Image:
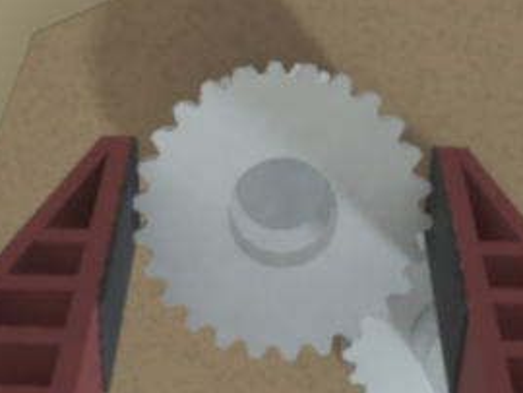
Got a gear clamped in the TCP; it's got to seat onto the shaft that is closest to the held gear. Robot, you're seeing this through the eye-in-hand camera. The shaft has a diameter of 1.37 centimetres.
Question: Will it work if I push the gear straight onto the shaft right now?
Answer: Yes. It's lined up and straight, so guide it straight on.
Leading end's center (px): (281, 201)
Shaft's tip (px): (280, 186)
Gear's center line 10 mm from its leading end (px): (282, 209)
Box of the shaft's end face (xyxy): [235, 141, 324, 230]
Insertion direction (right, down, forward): [-0.02, -0.10, 1.00]
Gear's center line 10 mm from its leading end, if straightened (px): (282, 210)
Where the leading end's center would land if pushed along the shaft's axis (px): (280, 186)
